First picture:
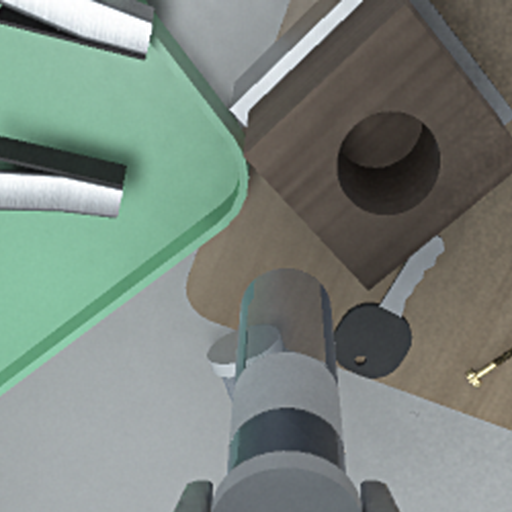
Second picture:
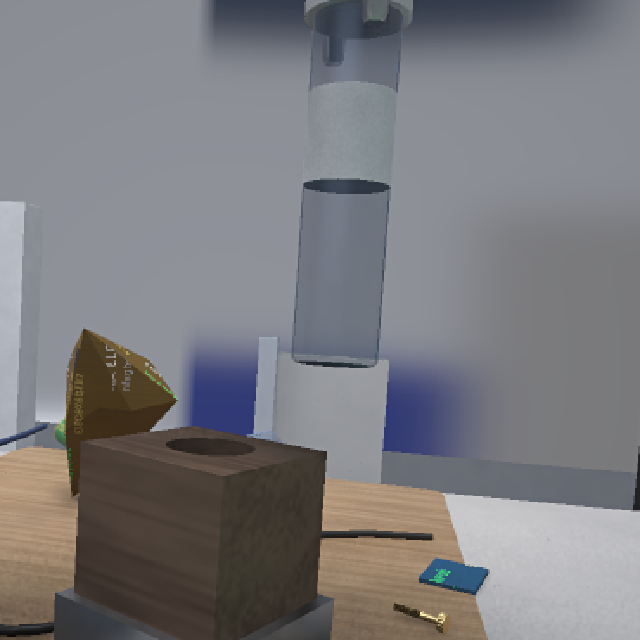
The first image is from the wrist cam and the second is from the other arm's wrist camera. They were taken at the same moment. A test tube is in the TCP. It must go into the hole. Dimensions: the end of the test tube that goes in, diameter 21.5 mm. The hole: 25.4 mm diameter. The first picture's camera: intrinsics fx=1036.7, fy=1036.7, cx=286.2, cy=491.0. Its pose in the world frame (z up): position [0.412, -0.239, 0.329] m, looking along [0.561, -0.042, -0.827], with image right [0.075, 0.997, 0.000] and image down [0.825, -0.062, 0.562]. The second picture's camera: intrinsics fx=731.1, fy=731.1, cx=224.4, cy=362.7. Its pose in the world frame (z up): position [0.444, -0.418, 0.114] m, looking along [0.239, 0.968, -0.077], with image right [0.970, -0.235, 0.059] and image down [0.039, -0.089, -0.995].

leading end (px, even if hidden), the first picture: [285, 309]
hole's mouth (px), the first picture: [388, 164]
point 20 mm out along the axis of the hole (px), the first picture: [395, 191]
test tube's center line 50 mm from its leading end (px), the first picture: [286, 415]
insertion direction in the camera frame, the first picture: [0.00, -0.56, 0.83]
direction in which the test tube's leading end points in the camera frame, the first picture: [0.00, -0.56, 0.83]
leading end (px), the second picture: [333, 364]
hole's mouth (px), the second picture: [210, 446]
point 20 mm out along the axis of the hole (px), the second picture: [214, 375]
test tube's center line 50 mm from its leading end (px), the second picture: [347, 162]
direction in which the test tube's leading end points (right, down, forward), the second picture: [-0.06, 1.00, 0.08]
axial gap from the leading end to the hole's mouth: 26.6 mm
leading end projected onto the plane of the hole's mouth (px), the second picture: [326, 468]
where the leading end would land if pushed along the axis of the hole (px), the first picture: [285, 266]
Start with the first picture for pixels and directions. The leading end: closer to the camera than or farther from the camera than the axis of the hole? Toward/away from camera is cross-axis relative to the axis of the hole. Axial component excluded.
farther
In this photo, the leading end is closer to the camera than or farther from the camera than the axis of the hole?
farther
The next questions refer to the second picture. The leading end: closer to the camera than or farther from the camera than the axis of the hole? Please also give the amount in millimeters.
closer, 18.4 mm
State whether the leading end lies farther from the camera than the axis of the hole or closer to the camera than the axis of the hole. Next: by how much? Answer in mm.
closer, 18.4 mm
